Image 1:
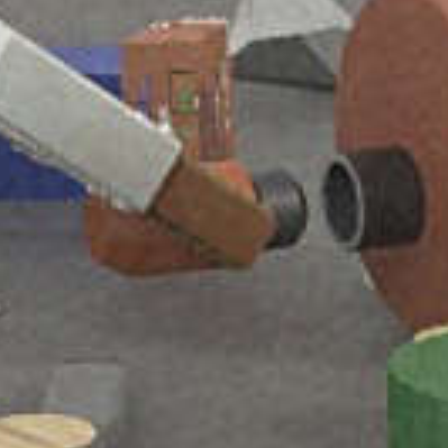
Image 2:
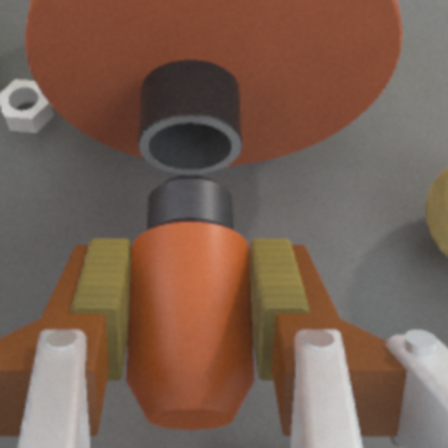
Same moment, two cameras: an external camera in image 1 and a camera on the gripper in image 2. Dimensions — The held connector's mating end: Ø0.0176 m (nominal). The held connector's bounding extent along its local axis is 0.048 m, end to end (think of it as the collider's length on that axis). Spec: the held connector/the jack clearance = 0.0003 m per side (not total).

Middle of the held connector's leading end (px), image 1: (296, 207)
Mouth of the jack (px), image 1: (341, 202)
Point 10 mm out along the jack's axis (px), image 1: (300, 206)
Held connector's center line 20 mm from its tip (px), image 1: (212, 215)
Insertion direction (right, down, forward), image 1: [0.97, -0.07, 0.23]
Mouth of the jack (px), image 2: (190, 147)
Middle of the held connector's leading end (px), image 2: (190, 190)
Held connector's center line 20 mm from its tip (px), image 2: (190, 277)
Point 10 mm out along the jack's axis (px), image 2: (190, 186)
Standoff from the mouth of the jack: 11.0 mm
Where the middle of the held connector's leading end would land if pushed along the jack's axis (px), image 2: (190, 147)
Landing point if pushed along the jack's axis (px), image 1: (341, 202)
